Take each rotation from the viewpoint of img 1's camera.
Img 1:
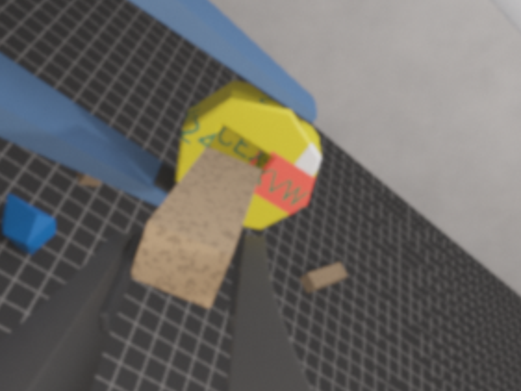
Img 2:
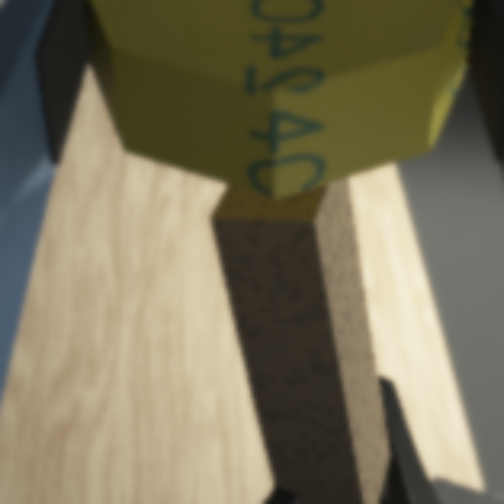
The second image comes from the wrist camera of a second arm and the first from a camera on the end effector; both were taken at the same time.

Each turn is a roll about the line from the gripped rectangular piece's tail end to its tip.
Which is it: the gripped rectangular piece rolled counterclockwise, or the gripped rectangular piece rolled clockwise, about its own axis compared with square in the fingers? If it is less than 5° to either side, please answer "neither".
Clockwise
